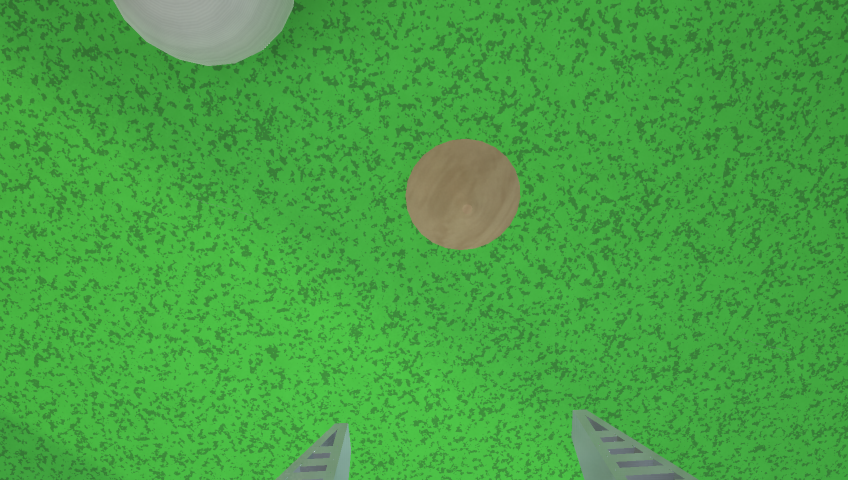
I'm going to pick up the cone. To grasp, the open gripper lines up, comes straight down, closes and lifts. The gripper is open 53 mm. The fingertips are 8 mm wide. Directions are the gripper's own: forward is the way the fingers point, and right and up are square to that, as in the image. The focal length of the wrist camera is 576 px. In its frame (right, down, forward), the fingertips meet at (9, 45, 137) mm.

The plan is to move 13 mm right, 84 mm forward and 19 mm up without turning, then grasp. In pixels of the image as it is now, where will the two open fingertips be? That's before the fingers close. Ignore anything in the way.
(403, 238) and (548, 230)

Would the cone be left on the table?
Yes.

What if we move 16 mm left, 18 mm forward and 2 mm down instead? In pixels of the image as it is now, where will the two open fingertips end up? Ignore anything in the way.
(297, 401) and (494, 390)
